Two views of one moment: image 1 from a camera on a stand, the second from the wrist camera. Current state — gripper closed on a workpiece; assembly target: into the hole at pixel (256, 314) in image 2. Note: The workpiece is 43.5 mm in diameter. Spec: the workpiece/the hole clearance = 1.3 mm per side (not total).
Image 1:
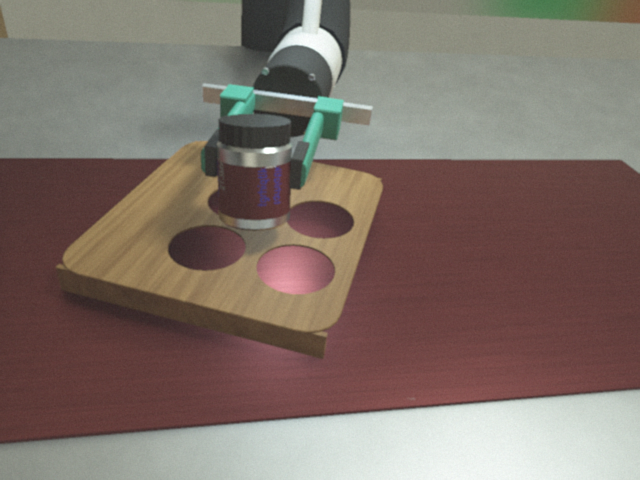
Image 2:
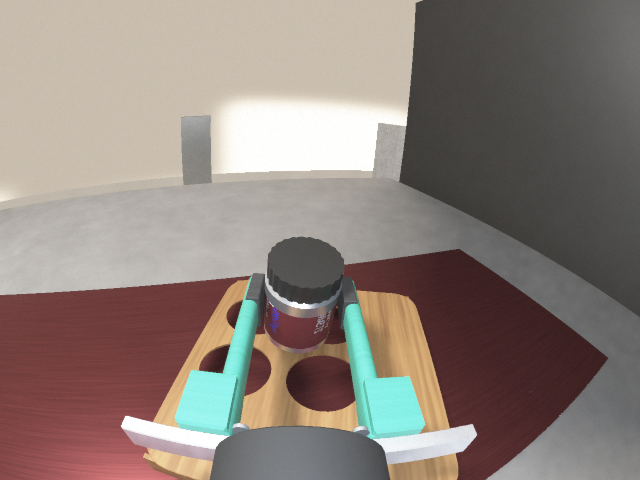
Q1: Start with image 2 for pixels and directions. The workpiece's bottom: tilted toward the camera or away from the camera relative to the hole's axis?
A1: Away
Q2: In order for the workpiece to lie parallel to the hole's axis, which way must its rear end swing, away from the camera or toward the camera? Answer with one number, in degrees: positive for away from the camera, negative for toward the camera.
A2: 13
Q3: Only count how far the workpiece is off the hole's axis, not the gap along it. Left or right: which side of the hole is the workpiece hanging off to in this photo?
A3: right
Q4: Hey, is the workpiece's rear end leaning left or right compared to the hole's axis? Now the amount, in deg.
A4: Right, 3°
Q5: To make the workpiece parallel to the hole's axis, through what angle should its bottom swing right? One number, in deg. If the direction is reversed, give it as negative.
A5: 3
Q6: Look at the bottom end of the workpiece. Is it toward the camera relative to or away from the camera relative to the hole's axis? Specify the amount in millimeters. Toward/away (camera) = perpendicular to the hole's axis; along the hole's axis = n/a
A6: Toward, 29 mm
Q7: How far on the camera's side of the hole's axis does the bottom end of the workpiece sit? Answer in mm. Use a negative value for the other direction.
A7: 29
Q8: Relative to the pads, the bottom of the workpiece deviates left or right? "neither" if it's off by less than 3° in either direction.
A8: Left
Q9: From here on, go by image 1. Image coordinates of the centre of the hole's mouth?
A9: x=296, y=267
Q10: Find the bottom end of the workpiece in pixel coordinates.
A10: x=254, y=218
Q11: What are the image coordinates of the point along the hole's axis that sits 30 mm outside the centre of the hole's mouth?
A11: x=299, y=225
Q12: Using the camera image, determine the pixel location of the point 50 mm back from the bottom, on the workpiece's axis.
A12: x=254, y=138
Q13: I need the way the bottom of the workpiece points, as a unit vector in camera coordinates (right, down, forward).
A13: [-0.04, 0.92, 0.38]
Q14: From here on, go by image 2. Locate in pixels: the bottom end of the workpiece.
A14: x=296, y=327
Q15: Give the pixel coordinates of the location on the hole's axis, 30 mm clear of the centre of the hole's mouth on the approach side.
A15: x=254, y=281
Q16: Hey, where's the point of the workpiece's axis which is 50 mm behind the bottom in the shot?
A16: x=304, y=274
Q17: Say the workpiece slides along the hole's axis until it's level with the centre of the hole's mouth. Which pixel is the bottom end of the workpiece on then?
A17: x=296, y=339
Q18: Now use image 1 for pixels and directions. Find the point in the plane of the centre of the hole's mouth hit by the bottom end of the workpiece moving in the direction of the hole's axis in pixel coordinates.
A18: x=254, y=234
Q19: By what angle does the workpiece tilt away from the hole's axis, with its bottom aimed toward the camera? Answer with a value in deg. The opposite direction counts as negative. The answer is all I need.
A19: 13
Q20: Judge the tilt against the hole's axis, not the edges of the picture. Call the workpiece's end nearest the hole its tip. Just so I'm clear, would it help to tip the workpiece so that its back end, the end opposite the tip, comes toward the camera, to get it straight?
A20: Yes
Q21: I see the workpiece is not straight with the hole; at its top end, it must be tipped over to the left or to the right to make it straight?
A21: It must be tipped to the right.
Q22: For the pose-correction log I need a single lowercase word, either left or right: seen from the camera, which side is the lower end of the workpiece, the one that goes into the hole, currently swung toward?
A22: right
